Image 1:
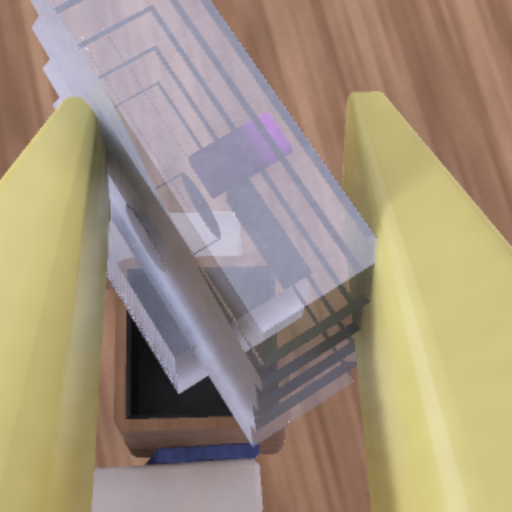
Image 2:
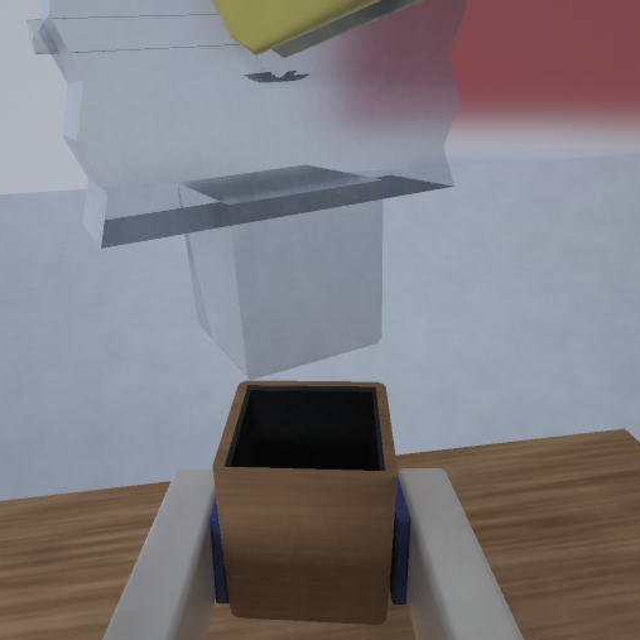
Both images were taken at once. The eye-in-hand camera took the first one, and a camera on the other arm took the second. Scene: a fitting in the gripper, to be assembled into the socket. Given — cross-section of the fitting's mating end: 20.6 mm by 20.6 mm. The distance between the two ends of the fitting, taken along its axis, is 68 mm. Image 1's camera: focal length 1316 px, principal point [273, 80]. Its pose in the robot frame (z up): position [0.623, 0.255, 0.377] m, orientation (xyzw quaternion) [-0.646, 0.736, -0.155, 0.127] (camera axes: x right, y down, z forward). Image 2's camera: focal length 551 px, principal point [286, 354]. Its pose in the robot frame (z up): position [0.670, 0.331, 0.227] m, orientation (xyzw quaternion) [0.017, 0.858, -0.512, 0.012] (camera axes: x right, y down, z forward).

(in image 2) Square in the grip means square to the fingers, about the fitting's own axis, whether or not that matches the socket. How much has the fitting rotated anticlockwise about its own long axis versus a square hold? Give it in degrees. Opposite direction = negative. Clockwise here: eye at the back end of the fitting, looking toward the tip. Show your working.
Across its tip, its midline runs from [224, 352] to [341, 321]
Square in the fingers, that would run from [221, 337] to [350, 334]
So it's rolled about 31° anticlockwise
Final answer: 31
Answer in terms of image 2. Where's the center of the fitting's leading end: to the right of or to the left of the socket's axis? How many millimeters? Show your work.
Tip at [285, 336], socket at [307, 422]
Gap along the axis ≈ 15.3 mm
Pushed straight in, it lands at [288, 420]
Its miss has a component of 18.9 px to the left
Scale that way ≈ 6.14 px/mm
Offset = 18.9 / 6.14 = 3.1 mm
Final answer: 3.1 mm left
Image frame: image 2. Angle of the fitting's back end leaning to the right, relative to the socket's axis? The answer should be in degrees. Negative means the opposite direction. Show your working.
Tip at [285, 336]
30 mm back along its center line: [269, 121]
If it were straight, that would be at [276, 121]
The difference has a component of 7.4 px to the left
At about 7.92 px/mm, that's 7.4 / 7.92 = 0.9 mm
Its back end leans asin(0.9 / 30) = 2° that way, so its tip points to the right
Final answer: -2
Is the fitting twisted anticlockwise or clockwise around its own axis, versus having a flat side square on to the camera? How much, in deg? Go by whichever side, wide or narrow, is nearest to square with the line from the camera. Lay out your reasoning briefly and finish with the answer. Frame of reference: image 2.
Across its tip, its midline runs from [224, 352] to [341, 321]
Square to the camera, that would run from [220, 341] to [350, 331]
So it's rolled about 24° anticlockwise
Final answer: 24° anticlockwise
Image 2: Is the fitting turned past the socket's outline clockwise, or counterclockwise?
counterclockwise
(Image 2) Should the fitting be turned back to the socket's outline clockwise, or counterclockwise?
clockwise
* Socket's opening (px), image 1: [201, 340]
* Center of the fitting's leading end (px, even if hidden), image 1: [203, 296]
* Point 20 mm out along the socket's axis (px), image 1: [198, 310]
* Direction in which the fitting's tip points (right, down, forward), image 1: [-0.04, 0.42, 0.90]
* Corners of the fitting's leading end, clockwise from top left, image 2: [203, 329], [311, 303], [376, 343], [250, 380]
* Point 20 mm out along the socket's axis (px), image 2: [305, 308]
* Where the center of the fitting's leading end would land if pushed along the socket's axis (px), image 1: [205, 320]
